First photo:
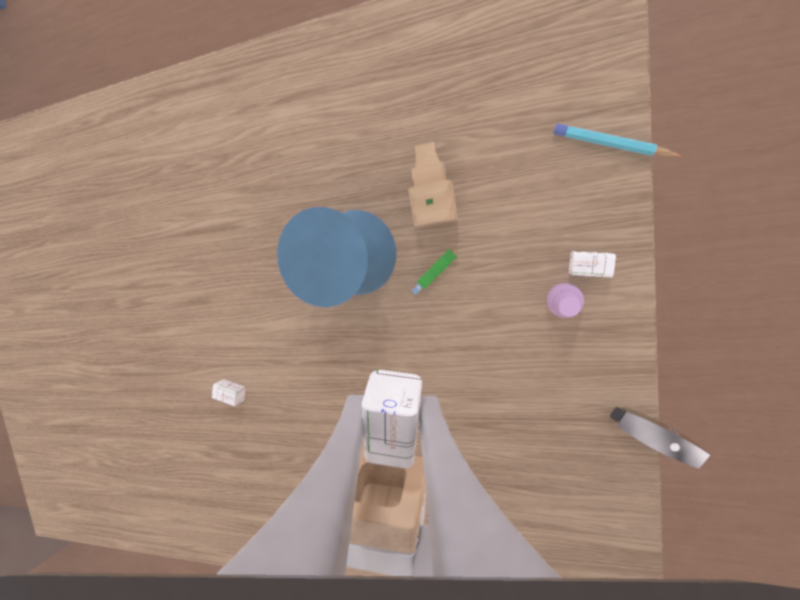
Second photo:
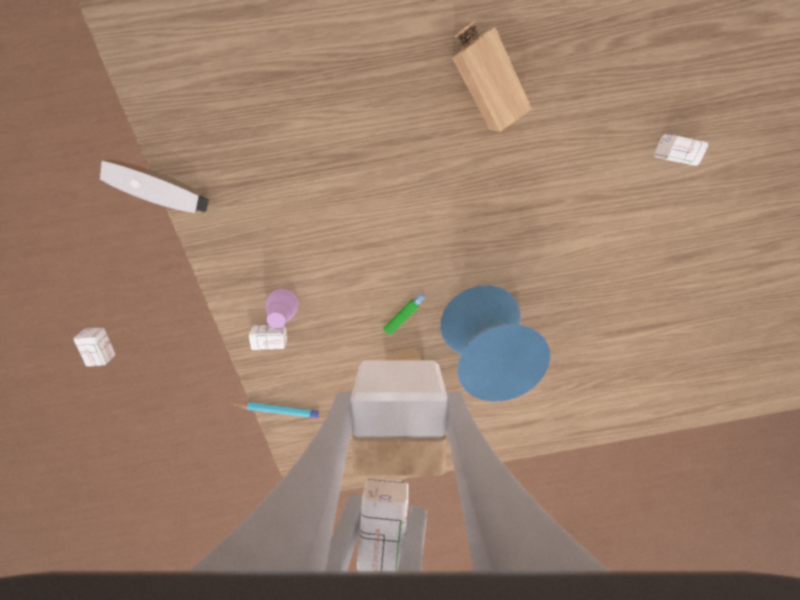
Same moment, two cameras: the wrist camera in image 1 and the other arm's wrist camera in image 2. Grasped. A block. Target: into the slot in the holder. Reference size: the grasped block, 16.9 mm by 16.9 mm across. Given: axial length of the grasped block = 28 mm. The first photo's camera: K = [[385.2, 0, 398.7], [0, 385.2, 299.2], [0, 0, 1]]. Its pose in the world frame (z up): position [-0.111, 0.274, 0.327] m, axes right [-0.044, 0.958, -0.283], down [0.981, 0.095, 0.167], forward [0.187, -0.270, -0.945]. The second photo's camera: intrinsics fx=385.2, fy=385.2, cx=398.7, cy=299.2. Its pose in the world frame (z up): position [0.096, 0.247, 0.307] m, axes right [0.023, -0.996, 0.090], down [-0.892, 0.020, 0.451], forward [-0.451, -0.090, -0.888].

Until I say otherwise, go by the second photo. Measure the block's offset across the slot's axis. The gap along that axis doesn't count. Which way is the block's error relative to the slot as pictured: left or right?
Left
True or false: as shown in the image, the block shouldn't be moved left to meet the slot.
True
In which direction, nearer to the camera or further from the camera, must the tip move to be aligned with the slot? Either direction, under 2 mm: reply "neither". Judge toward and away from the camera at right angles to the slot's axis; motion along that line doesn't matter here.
neither
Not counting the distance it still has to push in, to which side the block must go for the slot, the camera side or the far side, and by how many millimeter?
To the camera side, 1.5 mm.
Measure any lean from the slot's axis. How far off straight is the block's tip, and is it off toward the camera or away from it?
9.8°, away from the camera
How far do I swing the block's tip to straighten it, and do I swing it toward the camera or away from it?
9.8°, toward the camera
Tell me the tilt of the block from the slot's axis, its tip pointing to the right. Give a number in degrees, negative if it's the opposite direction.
4.9
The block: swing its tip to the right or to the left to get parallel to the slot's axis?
left
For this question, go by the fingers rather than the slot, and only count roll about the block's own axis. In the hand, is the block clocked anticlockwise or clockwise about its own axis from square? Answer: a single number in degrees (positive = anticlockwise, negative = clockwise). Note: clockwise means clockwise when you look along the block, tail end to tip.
-9.0
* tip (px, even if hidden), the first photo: (391, 444)
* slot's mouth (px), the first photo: (379, 483)
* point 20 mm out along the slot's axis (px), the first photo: (377, 442)
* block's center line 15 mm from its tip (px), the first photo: (392, 417)
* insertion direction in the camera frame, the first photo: [0.03, 0.91, 0.41]
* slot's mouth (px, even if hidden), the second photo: (399, 448)
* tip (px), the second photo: (386, 489)
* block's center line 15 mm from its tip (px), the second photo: (383, 527)
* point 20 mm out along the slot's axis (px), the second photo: (399, 495)
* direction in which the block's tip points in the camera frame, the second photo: [0.08, -1.00, -0.05]
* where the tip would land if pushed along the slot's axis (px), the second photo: (385, 446)
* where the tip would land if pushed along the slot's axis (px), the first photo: (393, 482)
